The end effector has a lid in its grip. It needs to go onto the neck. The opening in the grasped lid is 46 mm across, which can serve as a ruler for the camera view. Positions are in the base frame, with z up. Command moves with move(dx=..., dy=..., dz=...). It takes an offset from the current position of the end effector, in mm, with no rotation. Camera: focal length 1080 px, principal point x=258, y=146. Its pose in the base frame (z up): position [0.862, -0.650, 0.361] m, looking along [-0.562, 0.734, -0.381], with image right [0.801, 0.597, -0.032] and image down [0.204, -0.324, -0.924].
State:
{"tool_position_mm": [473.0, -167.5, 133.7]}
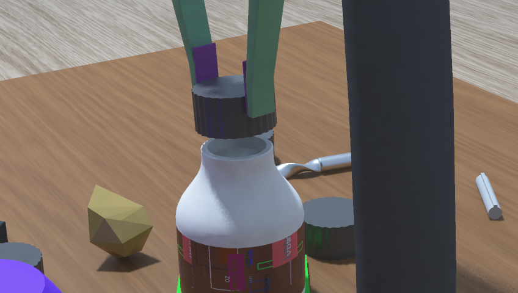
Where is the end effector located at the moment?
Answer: [473.0, -167.5, 133.7]

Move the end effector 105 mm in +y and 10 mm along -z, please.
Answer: move(dx=0.0, dy=105.0, dz=-10.0)
